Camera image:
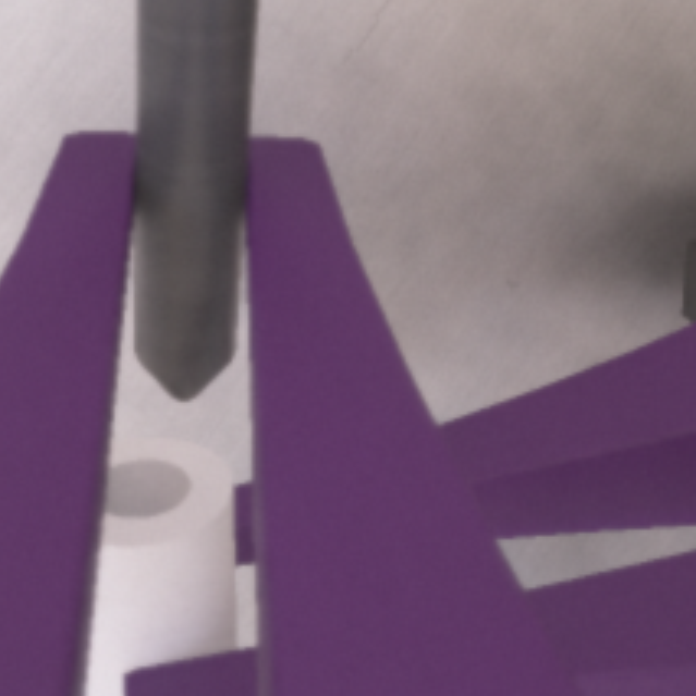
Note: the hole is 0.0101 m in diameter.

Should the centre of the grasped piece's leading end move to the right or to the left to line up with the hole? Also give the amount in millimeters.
4.7 mm left
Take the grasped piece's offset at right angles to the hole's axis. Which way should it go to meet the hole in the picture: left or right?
Left
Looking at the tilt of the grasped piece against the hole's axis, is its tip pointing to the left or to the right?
Left
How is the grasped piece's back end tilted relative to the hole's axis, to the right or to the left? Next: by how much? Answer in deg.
3 deg right
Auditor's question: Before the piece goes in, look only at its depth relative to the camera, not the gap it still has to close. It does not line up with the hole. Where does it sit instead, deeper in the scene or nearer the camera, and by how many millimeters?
Nearer the camera, 2.9 mm
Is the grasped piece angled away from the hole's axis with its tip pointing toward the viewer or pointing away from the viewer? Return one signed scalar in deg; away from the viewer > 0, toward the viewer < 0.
16
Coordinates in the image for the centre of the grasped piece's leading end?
[183, 389]
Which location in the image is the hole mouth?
[141, 487]
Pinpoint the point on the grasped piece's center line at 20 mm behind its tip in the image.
[189, 225]
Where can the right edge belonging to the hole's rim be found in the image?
[190, 483]
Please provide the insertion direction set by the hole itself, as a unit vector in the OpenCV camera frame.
[0.02, 0.97, 0.24]
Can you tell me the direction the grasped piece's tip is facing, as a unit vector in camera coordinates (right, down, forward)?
[-0.07, 0.87, 0.49]
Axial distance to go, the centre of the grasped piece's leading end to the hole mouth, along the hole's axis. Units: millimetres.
12.3 mm
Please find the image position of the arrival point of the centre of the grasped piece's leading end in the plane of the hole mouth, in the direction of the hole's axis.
[188, 501]
